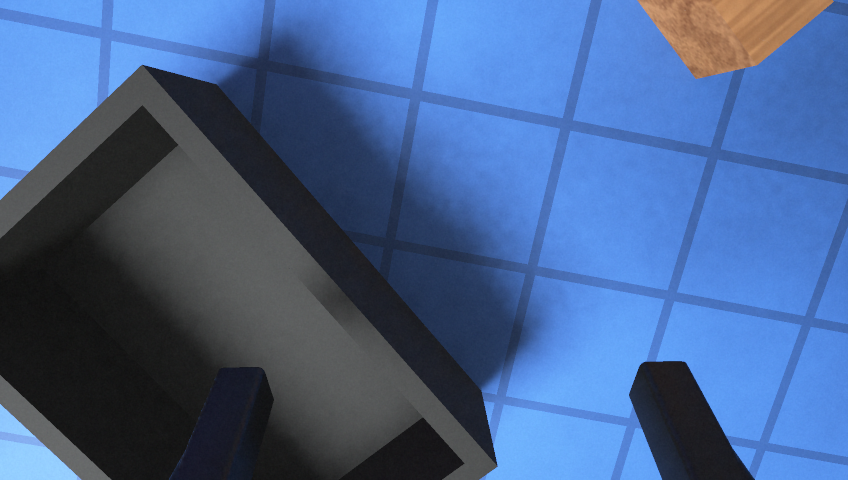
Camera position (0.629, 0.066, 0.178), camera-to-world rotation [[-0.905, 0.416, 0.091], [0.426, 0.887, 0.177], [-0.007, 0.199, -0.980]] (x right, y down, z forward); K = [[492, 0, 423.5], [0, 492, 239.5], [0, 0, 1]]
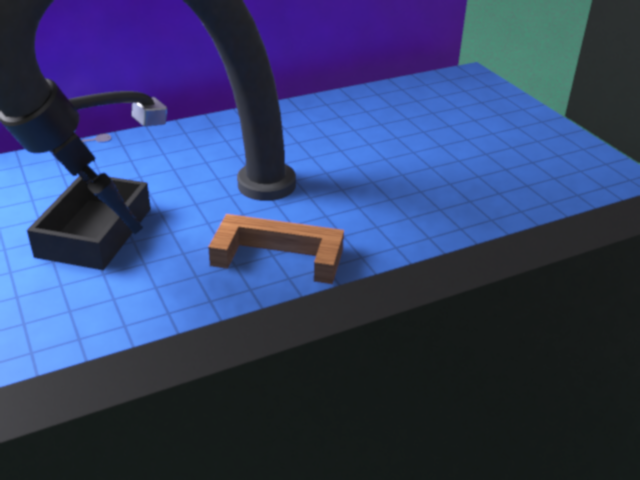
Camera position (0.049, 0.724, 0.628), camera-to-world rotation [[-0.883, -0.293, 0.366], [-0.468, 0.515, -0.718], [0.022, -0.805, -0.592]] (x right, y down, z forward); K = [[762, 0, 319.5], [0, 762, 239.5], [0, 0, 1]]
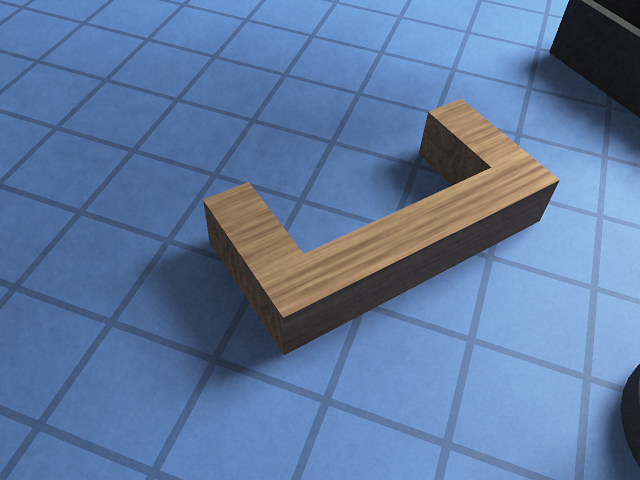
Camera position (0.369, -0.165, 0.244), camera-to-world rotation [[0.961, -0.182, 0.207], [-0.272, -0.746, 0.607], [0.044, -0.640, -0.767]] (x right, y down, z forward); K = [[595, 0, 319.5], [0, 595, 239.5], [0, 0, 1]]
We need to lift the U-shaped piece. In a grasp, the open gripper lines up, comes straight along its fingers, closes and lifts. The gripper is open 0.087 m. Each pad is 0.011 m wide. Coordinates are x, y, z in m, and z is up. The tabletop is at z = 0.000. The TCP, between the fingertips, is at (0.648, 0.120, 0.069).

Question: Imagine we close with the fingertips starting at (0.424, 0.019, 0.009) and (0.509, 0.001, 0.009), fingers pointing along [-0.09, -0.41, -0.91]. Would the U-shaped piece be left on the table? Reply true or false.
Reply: true
